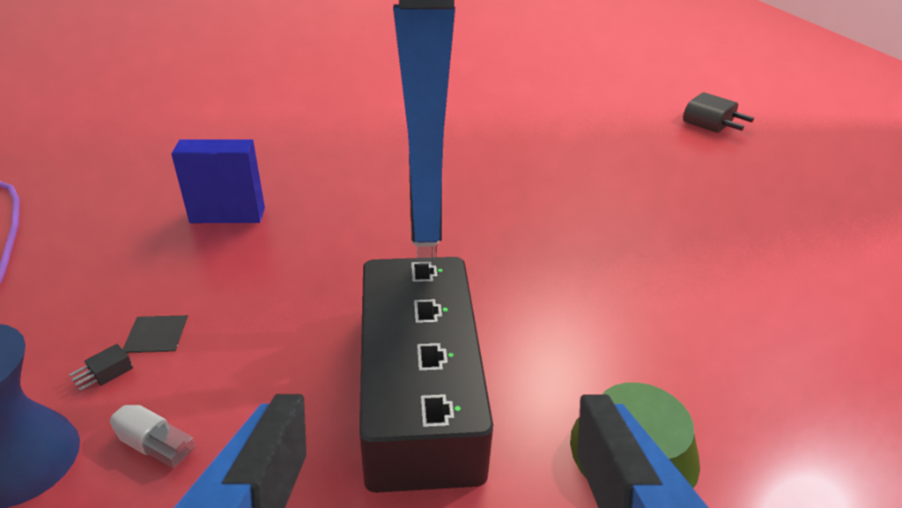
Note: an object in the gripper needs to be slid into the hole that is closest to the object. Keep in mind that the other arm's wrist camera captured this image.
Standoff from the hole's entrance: 7.0 mm
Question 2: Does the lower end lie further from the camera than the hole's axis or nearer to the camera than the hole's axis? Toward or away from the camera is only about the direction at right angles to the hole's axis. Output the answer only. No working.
Further
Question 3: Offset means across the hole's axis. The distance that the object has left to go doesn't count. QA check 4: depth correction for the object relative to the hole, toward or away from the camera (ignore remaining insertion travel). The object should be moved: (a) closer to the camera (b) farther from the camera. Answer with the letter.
a
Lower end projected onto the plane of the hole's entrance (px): (424, 266)
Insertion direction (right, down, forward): [-0.02, 0.79, 0.61]
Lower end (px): (424, 254)
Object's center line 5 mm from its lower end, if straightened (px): (424, 246)
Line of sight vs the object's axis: 36°
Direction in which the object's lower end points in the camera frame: [-0.05, 0.59, 0.81]
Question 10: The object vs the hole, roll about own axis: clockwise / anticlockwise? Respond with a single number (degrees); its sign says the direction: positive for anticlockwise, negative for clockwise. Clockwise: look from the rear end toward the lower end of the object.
-1
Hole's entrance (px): (422, 271)
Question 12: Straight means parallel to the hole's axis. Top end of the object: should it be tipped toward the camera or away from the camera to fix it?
away
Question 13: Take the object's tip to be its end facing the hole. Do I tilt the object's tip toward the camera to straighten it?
Yes.
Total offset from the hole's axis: 3.7 mm
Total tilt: 16°
